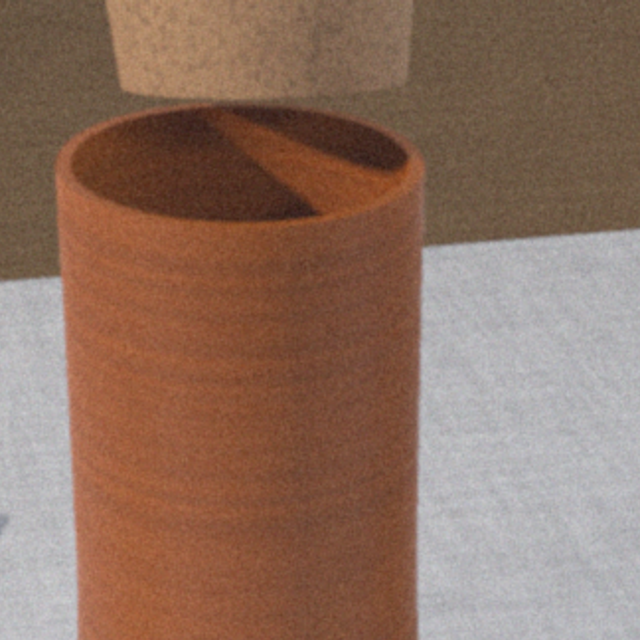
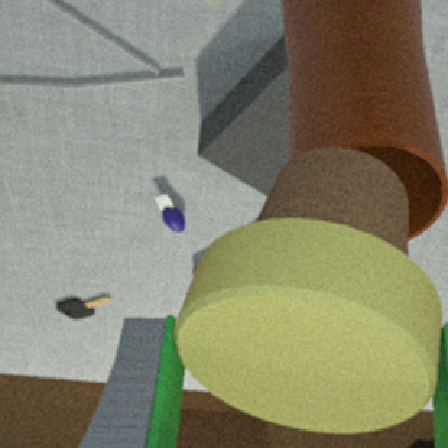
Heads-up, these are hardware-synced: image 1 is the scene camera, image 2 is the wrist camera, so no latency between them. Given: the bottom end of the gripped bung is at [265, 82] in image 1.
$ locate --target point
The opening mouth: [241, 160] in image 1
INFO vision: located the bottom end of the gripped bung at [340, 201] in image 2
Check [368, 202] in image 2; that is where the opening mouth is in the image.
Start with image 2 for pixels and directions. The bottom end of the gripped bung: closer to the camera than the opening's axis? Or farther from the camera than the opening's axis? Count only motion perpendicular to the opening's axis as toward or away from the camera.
Closer

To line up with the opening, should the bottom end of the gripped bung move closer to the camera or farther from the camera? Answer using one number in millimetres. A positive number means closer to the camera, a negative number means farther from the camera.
-6.5

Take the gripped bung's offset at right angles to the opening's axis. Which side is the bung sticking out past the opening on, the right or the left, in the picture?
left

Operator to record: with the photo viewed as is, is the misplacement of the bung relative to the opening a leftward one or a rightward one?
Leftward

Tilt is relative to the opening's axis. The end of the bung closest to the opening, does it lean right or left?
It leans right.

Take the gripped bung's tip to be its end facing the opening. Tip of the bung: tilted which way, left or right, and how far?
11° to the right

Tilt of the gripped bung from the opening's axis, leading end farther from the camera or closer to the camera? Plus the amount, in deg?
Farther, 5°
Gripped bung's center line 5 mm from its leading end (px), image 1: [262, 30]
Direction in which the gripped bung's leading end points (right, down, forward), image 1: [0.01, 0.96, 0.27]
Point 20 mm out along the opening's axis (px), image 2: [374, 277]
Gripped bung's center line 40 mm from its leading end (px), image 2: [302, 366]
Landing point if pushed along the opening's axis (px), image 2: [339, 184]
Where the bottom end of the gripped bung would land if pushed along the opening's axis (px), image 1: [265, 131]
